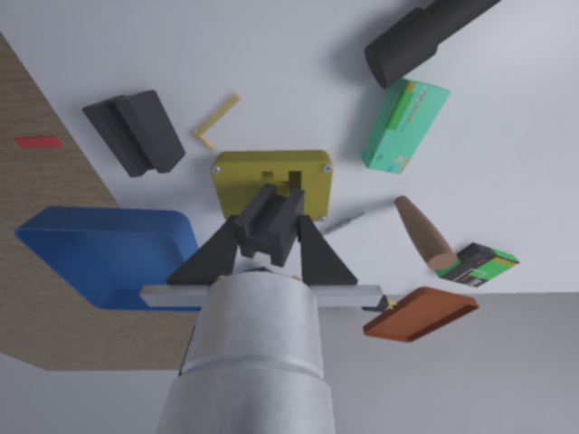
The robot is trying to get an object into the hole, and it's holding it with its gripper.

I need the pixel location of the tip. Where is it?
(285, 202)
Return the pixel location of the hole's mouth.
(281, 188)
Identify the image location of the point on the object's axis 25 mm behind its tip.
(274, 220)
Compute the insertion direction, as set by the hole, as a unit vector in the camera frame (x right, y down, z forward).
[0.00, -0.62, 0.78]
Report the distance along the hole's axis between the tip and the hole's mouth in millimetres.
12 mm
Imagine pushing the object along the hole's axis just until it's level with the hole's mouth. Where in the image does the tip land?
(285, 193)
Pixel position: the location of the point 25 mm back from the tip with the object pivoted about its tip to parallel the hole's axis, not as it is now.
(285, 222)
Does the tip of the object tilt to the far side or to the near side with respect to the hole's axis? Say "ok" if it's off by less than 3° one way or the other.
ok
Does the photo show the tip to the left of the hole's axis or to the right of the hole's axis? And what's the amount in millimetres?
4 mm right
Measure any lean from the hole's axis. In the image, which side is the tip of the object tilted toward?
Right
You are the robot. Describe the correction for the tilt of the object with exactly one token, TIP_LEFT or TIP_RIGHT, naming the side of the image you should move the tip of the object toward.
TIP_LEFT
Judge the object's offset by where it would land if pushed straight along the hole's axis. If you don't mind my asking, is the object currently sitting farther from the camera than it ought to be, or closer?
farther
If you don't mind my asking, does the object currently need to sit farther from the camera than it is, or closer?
closer
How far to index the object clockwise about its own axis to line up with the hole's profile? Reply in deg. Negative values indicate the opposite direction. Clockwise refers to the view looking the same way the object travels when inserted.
-1
